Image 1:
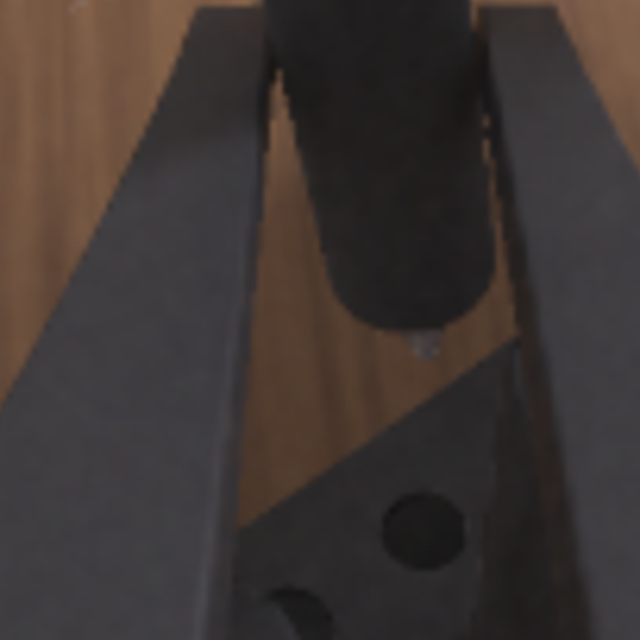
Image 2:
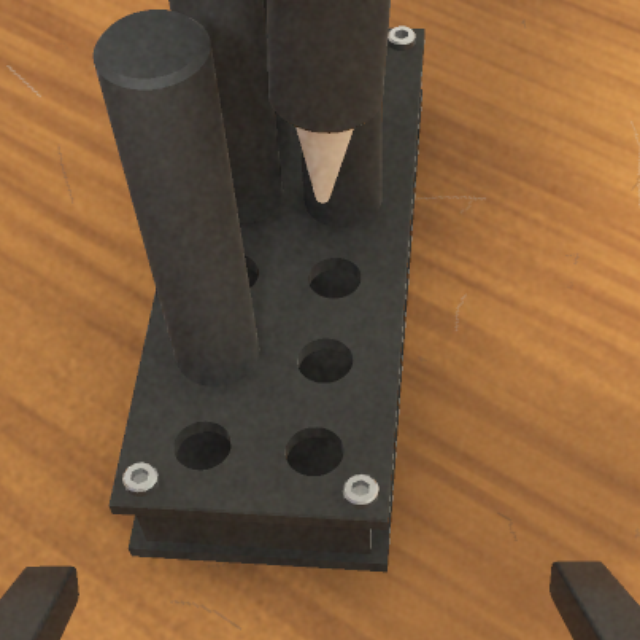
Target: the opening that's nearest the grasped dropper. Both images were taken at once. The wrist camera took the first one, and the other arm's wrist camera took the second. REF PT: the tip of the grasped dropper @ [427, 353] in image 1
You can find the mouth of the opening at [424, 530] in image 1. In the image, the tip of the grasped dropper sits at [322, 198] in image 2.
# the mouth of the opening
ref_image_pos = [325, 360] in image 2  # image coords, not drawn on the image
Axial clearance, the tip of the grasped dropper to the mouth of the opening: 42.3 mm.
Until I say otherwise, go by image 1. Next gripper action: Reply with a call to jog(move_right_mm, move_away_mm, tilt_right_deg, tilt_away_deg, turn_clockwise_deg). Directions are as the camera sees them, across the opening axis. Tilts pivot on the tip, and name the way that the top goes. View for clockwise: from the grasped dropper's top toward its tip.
jog(0.7, -1.5, 6, 1, 0)
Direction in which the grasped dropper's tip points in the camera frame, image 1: [0.10, 0.66, 0.74]
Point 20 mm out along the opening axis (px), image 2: [319, 290]
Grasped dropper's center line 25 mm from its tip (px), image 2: [327, 52]
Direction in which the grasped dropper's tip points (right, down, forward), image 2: [-0.03, 0.52, 0.85]
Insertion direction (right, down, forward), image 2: [0.04, 0.45, 0.89]
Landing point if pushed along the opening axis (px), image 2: [332, 362]
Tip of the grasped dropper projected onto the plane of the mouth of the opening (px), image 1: [419, 520]
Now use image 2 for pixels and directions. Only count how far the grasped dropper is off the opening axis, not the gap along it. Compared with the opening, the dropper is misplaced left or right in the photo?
Right
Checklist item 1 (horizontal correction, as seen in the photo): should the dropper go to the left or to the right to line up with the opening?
Left
